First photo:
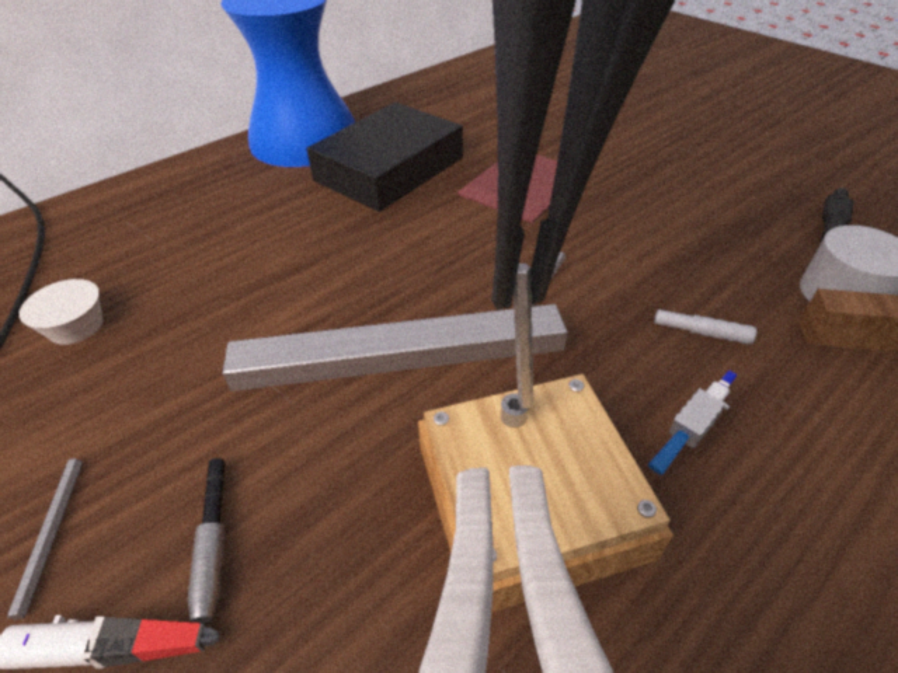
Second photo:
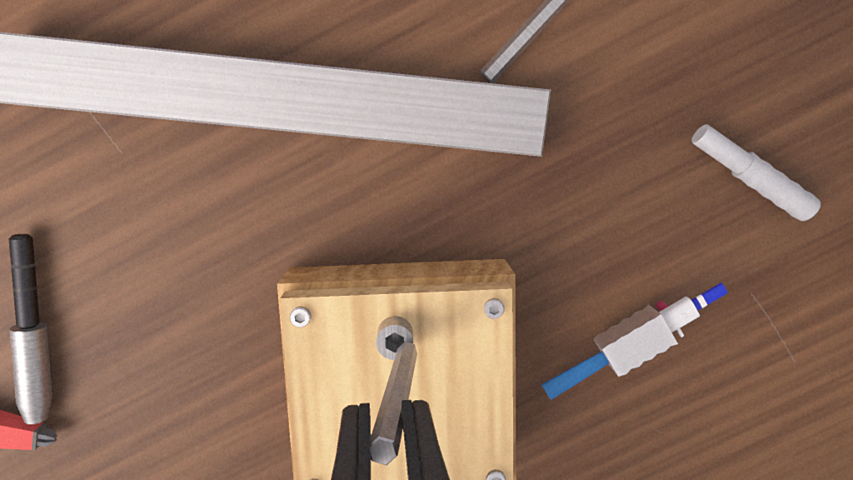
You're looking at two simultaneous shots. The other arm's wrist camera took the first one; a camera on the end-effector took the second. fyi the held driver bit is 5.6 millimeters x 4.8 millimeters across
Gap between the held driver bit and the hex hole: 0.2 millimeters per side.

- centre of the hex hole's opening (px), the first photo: (515, 404)
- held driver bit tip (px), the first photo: (526, 403)
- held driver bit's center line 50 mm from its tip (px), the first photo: (522, 296)
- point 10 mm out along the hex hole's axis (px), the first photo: (516, 387)
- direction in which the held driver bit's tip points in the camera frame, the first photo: [0.11, 0.74, 0.66]
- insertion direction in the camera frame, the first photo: [0.02, 0.70, 0.72]
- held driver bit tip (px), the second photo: (407, 350)
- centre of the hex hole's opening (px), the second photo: (394, 342)
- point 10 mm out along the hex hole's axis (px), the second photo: (394, 356)
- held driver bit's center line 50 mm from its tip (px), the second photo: (389, 426)
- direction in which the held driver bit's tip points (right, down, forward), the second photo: [0.04, -0.11, 0.99]
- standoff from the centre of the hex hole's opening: 2 mm
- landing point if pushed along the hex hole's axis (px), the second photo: (407, 348)
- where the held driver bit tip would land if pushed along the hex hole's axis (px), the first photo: (525, 406)
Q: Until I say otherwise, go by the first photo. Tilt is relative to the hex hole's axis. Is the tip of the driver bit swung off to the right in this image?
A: Yes.
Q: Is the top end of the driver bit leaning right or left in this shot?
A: Left.
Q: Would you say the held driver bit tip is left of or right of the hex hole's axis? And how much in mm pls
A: right, 4 mm
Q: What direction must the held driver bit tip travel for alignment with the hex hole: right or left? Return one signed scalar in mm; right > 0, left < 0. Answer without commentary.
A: -4
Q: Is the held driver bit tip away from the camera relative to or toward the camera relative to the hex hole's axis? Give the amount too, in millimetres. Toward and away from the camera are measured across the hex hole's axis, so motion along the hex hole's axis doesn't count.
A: 0 mm
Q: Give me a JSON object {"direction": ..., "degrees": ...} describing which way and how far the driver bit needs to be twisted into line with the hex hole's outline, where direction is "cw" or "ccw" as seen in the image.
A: {"direction": "cw", "degrees": 12}
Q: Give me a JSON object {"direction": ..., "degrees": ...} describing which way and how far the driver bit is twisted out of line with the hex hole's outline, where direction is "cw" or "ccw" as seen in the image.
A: {"direction": "ccw", "degrees": 12}
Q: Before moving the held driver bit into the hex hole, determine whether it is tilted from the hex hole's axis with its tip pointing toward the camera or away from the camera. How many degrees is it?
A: toward, 3°
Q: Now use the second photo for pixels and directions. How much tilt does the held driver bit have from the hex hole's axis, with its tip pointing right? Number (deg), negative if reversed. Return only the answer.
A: 5
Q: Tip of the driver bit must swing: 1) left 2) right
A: 1
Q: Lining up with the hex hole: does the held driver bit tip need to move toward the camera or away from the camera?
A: toward
